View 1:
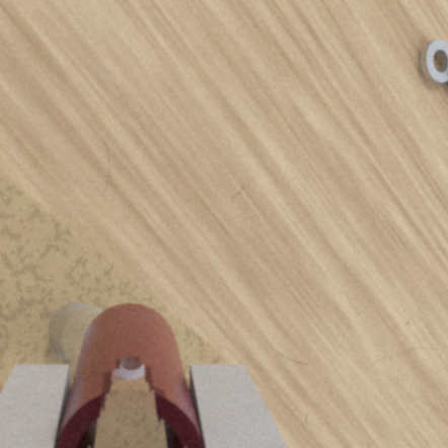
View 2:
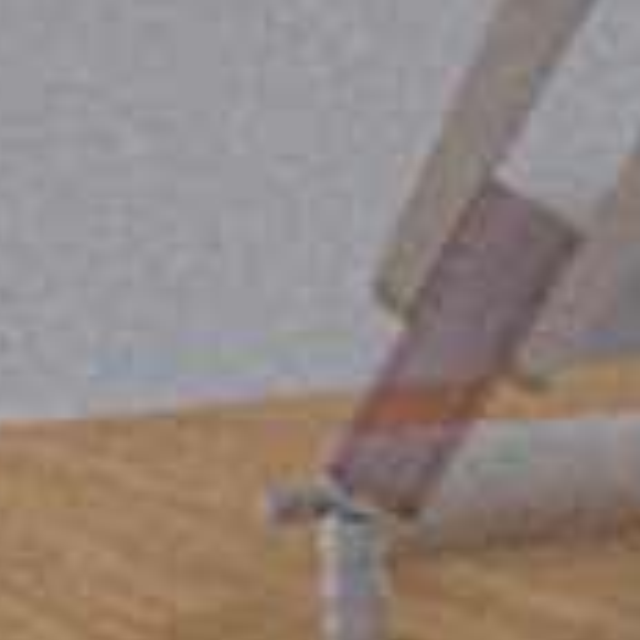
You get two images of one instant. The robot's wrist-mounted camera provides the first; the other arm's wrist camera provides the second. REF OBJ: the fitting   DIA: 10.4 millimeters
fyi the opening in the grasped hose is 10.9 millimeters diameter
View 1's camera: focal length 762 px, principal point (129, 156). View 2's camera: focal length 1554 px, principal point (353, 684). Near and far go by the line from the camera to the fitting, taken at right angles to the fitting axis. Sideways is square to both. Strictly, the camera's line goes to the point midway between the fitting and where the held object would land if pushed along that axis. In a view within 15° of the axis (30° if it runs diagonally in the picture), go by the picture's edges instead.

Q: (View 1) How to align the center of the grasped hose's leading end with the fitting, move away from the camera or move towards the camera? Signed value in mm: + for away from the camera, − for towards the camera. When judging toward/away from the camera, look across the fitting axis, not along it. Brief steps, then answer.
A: View 1: leading end at (129, 350), fitting at (133, 353)
View 2: leading end at (371, 493), fitting at (354, 517)
Let g be the gap along the axis, d the offset away from view 1's camera, and s the offset downward in view 1
s ≈ -0.3 mm
In view 1 it looks -0.7 mm out along the axis: 0.54 g + 0.84 d = -0.7
In view 2 it looks 3.2 mm out along the axis: 0.98 g + 0.11 d + 0.17 s = 3.2
Solving: g = 3.7 mm, d = -3.2 mm
Answer: 3.2

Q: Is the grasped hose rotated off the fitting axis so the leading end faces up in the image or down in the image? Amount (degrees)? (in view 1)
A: up, 13 deg

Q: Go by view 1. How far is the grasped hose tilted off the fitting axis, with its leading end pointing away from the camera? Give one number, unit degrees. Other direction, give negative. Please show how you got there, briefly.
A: Leading end at (129, 350)
30 mm back along its center line: (129, 416)
If it were straight, that would be at (254, 398)
The difference has a component of 91.4 px towards the camera
At about 6.88 px/mm, that's 91.4 / 6.88 = 13.3 mm
Its rear end leans asin(13.3 / 30) = 26° that way, so its leading end points away from the camera
Answer: 26
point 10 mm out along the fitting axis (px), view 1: (166, 367)
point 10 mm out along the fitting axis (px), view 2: (353, 445)
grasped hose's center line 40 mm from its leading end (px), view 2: (521, 230)
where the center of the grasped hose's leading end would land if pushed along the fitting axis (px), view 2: (372, 519)
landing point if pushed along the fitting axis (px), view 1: (118, 346)

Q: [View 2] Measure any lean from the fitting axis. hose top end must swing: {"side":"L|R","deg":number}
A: {"side":"L","deg":30}
